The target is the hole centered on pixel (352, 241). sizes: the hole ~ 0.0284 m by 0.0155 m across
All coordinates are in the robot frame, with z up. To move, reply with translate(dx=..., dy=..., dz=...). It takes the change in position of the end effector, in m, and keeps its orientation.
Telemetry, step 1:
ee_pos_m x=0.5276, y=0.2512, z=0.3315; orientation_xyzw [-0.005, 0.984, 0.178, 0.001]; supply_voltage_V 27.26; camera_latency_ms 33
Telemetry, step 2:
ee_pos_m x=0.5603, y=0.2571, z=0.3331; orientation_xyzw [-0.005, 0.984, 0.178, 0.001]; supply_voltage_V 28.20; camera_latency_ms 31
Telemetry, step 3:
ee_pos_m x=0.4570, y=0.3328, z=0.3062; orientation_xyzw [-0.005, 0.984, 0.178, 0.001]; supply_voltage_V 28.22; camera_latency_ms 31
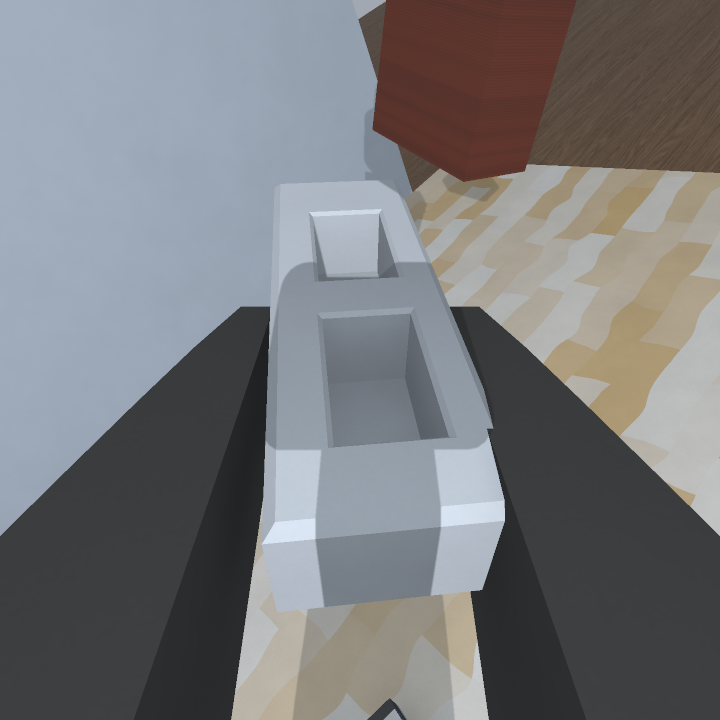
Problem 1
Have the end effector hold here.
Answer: translate(dx=0.0000, dy=0.0000, dz=0.0000)
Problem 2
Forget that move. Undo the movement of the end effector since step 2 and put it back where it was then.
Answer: translate(dx=0.1033, dy=-0.0757, dz=0.0269)
